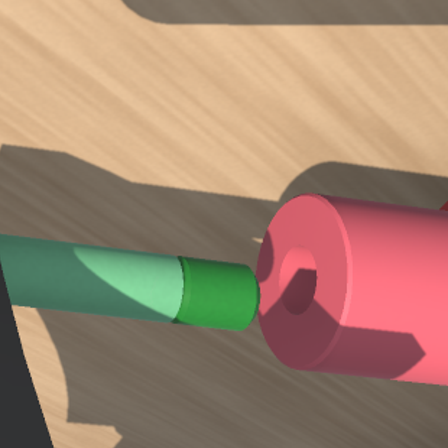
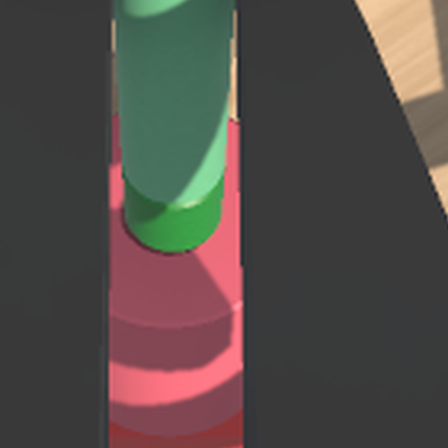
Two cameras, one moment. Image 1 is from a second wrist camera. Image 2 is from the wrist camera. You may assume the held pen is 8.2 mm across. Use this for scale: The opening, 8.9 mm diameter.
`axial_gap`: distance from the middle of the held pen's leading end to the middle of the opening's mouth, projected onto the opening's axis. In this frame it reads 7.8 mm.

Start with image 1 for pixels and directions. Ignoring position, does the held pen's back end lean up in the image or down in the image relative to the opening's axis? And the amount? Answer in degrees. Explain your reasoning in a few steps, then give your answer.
Leading end at (247, 298)
20 mm back along its center line: (92, 279)
If it were straight, that would be at (92, 280)
The difference has a component of 0.8 px up in the image
At about 8.38 px/mm, that's 0.8 / 8.38 = 0.1 mm
Its back end leans asin(0.1 / 20) = 0° that way
Answer: 0°

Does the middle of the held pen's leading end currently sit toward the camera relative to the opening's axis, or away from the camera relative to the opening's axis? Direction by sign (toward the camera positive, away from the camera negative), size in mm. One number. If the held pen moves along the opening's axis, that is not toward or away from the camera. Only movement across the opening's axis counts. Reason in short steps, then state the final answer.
Image 1: leading end at (247, 298), opening at (297, 279)
Image 2: leading end at (173, 212), opening at (168, 210)
Let g be the gap along the axis, d the offset away from image 1's camera, and s the offset downward in image 1
s ≈ 3.0 mm
In image 1 it looks 5.5 mm out along the axis: 0.87 g + 0.5 d - 0.01 s = 5.5
In image 2 it looks 0.4 mm across the axis (right is positive): -0.83 d - 0.56 s = 0.4
Solving: g = 7.8 mm, d = -2.5 mm
Answer: 2.5

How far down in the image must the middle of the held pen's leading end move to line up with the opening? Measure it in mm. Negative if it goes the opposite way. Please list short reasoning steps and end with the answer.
Leading end at (247, 298), opening at (297, 279)
Gap along the axis ≈ 7.8 mm
Pushed straight in, it lands at (306, 304)
Its miss has a component of 23.6 px down in the image
Scale that way ≈ 8.01 px/mm
Offset = 23.6 / 8.01 = 2.9 mm
Answer: -2.9
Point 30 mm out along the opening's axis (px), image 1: (70, 253)
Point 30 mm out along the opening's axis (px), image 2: (169, 40)
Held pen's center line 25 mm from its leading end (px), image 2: (173, 63)
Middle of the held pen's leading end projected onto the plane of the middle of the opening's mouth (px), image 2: (172, 249)

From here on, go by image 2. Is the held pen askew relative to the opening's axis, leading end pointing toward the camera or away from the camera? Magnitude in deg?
0°
